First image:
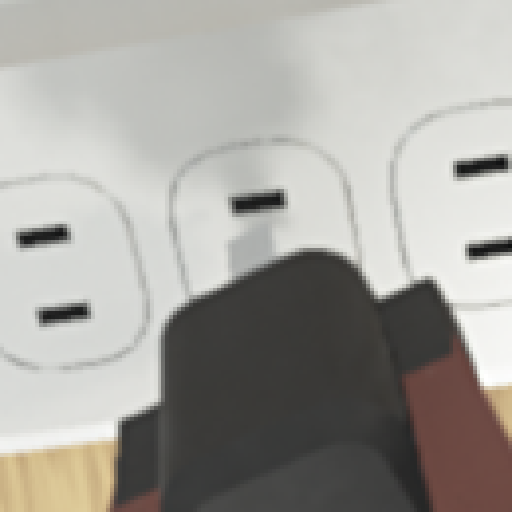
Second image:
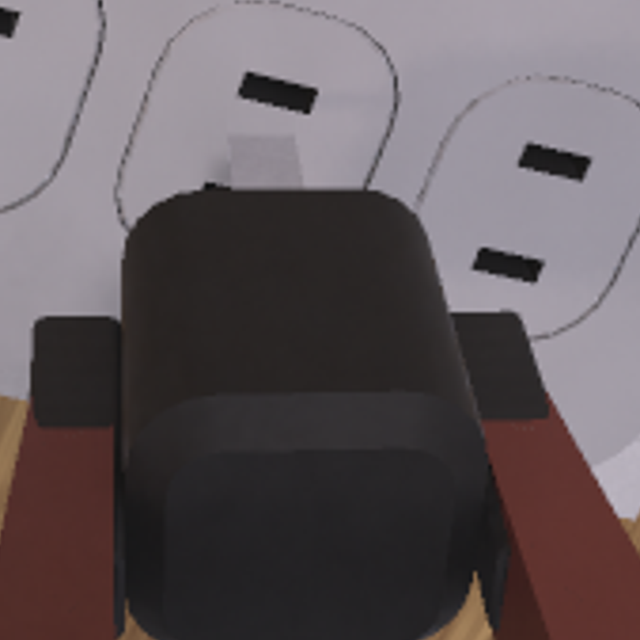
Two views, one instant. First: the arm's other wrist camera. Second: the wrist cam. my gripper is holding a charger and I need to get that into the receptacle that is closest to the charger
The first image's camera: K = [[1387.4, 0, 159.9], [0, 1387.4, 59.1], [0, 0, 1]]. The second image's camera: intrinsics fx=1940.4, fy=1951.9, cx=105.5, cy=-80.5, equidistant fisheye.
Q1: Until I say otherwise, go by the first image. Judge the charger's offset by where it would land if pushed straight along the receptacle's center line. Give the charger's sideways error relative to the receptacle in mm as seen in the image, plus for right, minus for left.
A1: +0.8 mm
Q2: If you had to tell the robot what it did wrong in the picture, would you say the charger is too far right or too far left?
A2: I'd say it's too far right.
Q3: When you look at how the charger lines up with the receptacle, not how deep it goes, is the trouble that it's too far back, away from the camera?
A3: No
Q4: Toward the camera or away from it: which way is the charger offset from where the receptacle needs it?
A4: Toward
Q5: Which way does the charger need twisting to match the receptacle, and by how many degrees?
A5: Clockwise, 17°
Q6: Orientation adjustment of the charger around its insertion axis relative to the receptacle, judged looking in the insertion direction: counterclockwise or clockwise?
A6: clockwise
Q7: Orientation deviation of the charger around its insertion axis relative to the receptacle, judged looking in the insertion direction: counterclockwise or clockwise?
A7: counterclockwise
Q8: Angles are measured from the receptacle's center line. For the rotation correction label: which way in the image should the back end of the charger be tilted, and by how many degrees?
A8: Left, 3°
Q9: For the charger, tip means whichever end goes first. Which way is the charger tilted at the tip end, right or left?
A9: Left
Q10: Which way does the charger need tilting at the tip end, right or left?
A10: Right
